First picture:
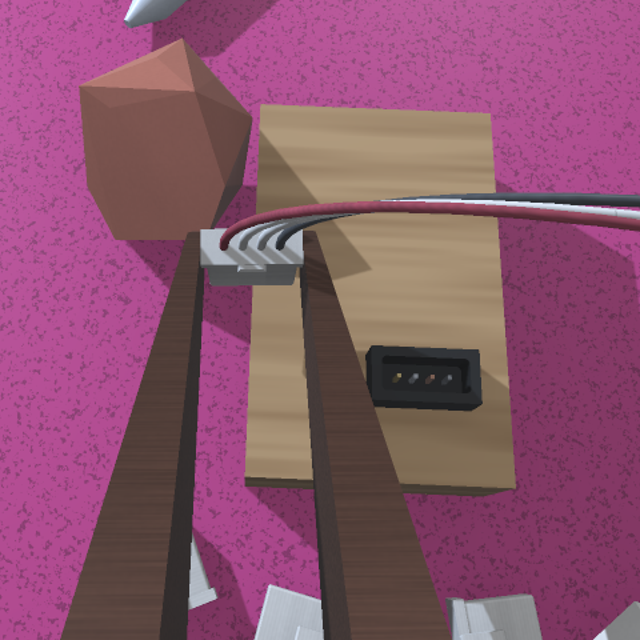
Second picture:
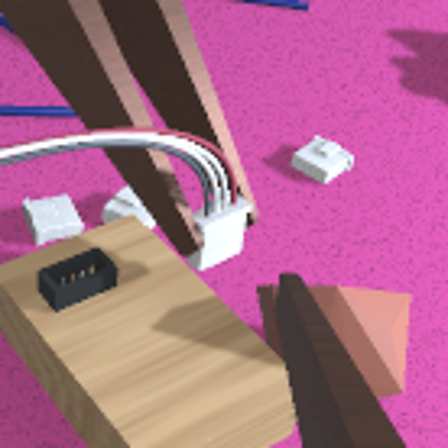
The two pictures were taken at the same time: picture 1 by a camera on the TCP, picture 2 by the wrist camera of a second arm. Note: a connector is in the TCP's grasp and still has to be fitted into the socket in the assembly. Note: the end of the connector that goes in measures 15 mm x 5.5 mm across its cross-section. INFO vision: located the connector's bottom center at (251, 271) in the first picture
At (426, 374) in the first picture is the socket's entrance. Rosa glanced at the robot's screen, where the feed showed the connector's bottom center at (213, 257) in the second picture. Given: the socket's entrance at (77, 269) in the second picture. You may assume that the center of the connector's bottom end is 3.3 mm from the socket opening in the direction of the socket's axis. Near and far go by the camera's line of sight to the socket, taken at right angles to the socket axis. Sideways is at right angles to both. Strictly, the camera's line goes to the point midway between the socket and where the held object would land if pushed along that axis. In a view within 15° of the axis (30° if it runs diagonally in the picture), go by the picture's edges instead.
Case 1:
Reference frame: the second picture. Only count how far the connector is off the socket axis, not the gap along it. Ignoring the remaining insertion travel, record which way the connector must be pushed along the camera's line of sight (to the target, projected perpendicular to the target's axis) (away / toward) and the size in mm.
Toward, 8 mm
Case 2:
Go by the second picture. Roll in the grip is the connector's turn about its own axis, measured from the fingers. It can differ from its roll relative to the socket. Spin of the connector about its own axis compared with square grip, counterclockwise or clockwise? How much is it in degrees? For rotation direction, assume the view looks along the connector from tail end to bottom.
0°
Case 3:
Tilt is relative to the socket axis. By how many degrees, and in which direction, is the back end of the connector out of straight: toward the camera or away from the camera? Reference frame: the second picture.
4°, away from the camera
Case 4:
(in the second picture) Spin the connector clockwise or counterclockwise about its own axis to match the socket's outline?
Clockwise
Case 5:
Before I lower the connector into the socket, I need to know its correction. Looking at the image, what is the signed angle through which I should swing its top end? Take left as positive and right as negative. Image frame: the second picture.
-3°
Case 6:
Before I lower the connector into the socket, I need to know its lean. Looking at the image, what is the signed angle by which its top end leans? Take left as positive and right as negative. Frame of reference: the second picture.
3°
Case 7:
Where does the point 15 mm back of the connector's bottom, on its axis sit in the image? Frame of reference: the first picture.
(251, 246)
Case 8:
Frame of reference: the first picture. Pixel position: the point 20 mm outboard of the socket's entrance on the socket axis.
(455, 345)
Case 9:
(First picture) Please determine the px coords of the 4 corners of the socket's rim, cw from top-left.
(381, 355), (469, 359), (471, 393), (382, 389)
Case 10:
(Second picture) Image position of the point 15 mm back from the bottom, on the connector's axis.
(220, 210)
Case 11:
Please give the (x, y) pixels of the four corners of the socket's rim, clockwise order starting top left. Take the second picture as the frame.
(45, 272), (96, 252), (109, 266), (58, 286)
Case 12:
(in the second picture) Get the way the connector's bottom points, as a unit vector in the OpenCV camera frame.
[-0.01, 0.73, 0.69]
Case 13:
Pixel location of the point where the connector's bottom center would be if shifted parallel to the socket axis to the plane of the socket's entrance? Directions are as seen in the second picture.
(211, 266)
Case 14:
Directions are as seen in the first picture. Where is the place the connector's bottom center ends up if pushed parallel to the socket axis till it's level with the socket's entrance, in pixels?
(251, 277)
